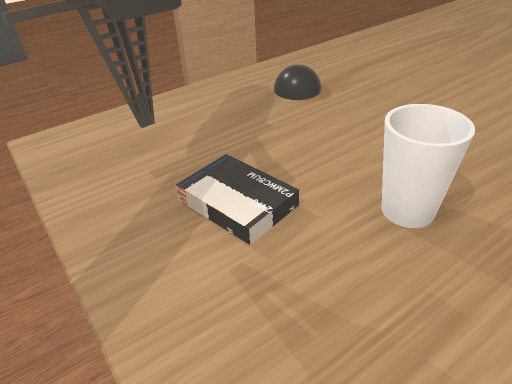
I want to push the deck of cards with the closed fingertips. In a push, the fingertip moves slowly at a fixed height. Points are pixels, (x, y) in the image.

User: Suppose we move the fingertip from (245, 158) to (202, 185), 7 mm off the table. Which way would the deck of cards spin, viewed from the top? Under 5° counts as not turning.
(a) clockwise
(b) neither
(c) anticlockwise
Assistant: c
